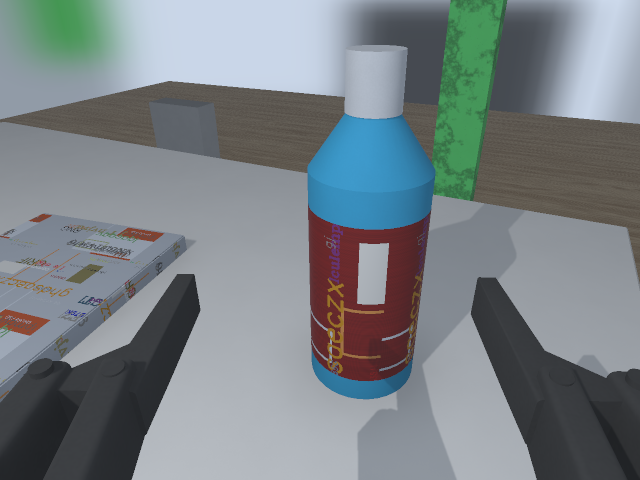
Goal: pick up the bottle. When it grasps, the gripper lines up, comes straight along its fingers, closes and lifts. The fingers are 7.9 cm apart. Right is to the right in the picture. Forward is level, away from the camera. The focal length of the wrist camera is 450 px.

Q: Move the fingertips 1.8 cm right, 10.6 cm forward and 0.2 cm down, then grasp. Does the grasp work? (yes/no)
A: yes

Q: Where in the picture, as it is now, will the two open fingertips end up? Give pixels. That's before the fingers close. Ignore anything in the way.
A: [285, 171] and [445, 172]

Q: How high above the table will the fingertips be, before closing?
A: 13.4 cm

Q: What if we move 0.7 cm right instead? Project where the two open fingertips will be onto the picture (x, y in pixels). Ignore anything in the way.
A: [221, 292] and [498, 296]

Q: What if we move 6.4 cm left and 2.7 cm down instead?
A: [9, 363] and [256, 368]

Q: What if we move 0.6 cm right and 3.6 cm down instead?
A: [231, 382] and [475, 387]

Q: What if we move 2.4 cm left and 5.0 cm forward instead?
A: [165, 217] and [370, 218]

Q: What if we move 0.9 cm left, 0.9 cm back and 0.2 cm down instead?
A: [156, 317] and [447, 322]

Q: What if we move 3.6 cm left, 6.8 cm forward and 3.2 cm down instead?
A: [162, 264] and [336, 266]

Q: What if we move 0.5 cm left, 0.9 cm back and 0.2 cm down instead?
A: [172, 318] and [463, 322]

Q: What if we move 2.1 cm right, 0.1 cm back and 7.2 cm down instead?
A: [282, 455] and [501, 460]
